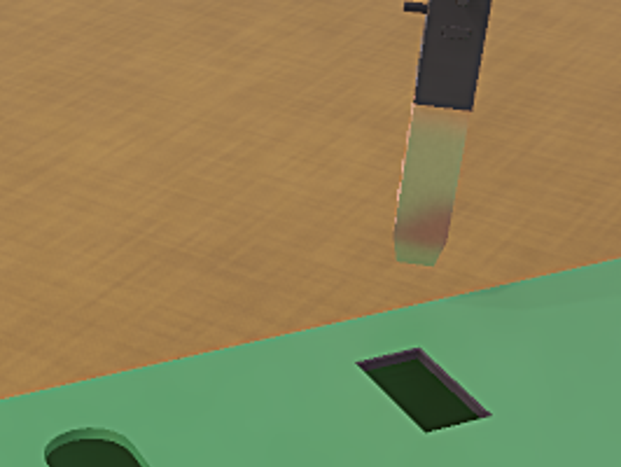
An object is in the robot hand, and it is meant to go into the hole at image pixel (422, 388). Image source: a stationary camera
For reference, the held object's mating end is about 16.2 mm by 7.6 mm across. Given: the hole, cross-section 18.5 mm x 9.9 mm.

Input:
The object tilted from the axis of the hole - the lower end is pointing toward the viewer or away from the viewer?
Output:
toward
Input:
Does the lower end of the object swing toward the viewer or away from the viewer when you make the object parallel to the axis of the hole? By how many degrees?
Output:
7° away
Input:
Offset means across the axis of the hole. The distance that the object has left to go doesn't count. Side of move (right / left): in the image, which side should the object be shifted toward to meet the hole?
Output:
Right
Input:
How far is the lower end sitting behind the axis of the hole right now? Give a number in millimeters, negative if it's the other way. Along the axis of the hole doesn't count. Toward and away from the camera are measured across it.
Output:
26.3
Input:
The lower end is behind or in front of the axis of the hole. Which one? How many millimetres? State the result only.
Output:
26.3 mm behind
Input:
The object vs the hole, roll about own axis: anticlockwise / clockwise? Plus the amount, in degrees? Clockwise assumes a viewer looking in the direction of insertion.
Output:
33° clockwise
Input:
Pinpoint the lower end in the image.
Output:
(416, 249)
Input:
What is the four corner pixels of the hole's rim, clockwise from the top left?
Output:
(357, 362), (418, 348), (489, 415), (426, 431)
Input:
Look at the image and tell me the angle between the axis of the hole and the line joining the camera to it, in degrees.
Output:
58
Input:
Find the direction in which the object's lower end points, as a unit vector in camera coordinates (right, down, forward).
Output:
[-0.09, 0.84, 0.53]
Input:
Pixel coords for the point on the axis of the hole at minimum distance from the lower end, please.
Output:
(427, 344)
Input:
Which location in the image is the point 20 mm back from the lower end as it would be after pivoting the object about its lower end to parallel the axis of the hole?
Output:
(430, 120)
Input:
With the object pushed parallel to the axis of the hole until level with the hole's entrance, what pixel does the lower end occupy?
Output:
(411, 292)
